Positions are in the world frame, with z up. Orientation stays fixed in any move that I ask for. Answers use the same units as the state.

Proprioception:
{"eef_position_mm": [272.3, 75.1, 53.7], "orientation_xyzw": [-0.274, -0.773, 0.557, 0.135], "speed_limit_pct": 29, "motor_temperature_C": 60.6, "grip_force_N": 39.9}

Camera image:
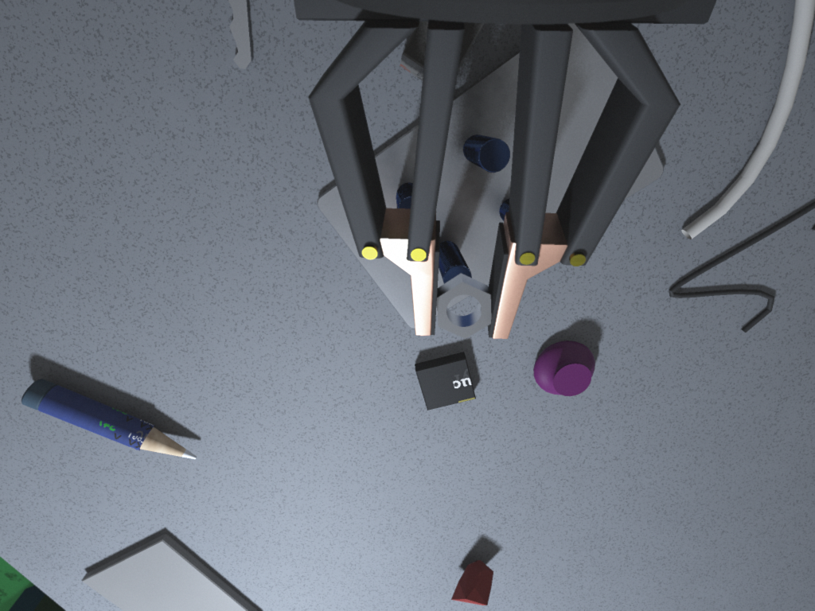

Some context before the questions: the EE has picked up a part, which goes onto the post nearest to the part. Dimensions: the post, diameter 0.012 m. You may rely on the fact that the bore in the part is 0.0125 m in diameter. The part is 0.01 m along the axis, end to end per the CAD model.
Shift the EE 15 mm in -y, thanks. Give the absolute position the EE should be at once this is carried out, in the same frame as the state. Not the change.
[272.3, 60.1, 53.7]
